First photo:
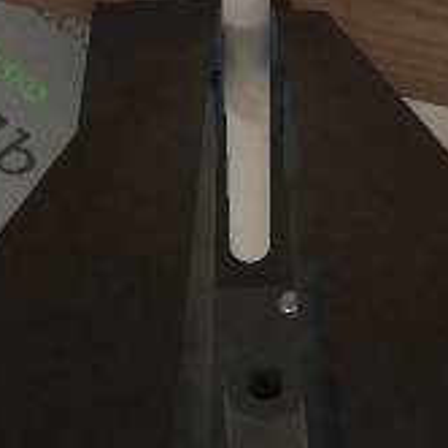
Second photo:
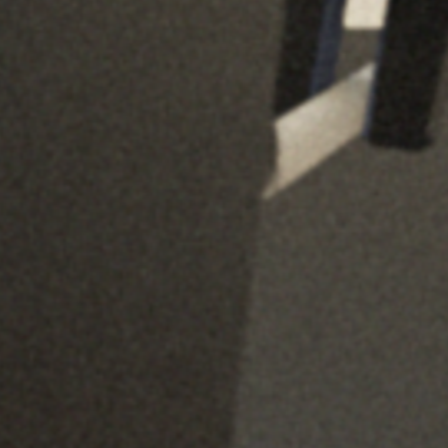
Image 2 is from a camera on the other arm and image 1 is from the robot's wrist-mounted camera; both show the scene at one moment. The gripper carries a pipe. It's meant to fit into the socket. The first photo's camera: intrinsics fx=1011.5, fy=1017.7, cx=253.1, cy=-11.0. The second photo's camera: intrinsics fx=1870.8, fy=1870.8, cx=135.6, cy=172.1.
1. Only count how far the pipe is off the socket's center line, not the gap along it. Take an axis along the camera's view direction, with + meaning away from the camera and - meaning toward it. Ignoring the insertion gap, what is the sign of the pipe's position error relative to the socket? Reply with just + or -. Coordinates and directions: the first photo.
+

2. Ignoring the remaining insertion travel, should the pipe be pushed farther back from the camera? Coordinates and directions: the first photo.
No.

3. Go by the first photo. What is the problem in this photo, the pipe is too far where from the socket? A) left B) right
A

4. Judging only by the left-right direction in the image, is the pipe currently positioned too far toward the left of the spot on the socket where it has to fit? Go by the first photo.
Yes

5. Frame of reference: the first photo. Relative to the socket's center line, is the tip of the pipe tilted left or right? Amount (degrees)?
1° left

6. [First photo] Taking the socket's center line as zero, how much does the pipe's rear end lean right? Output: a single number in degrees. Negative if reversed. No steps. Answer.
+1

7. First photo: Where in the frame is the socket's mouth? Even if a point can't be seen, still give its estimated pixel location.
[266, 382]

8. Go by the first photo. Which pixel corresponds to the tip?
[249, 245]

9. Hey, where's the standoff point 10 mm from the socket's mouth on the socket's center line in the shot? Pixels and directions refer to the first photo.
[265, 346]

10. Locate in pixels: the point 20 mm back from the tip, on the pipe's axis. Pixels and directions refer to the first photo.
[248, 153]

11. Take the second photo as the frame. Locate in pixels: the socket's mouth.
[204, 141]

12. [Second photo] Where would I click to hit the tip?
[251, 172]

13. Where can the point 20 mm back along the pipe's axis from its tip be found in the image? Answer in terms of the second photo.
[303, 138]

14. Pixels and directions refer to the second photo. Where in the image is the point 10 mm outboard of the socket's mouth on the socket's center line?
[236, 121]

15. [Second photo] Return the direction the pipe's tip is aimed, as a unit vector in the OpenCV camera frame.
[-0.34, 0.19, -0.92]

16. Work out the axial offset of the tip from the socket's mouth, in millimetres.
24.2

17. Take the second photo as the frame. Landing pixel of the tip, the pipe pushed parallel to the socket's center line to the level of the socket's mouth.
[175, 228]

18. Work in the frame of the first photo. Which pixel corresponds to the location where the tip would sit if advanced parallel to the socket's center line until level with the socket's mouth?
[253, 339]
